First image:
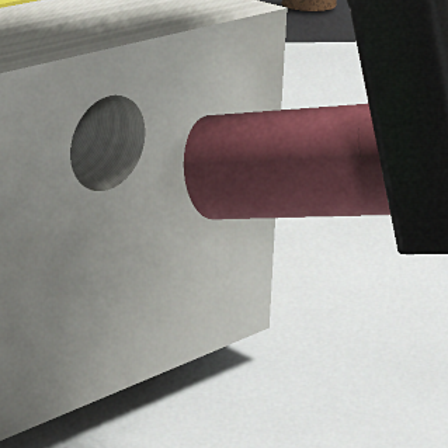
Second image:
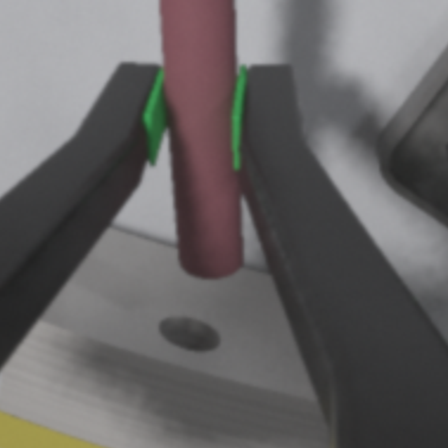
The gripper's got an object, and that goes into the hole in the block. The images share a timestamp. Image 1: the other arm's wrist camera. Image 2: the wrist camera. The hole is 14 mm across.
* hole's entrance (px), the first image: x=108, y=143
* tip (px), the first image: x=211, y=167
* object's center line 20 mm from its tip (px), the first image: x=350, y=160
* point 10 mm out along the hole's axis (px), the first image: x=156, y=162
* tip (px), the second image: x=211, y=259
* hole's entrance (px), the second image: x=189, y=333
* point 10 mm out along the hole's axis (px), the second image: x=200, y=296
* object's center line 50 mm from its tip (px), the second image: x=199, y=39
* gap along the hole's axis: 20.6 mm
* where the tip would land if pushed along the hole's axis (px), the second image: x=188, y=338
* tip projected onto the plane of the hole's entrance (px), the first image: x=108, y=128
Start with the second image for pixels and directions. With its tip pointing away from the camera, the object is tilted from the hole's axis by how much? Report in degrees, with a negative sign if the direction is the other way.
15
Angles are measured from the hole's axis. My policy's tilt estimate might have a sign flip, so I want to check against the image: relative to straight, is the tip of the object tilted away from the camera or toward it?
The tip is tilted away from the camera.
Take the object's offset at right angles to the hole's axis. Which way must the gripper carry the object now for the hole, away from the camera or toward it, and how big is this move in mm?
Away from the camera, 2.2 mm.
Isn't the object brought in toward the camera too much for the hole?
Yes
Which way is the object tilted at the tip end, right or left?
Right
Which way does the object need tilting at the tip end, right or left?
Left
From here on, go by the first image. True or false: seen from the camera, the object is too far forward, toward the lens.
True
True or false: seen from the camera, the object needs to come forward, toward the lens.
False
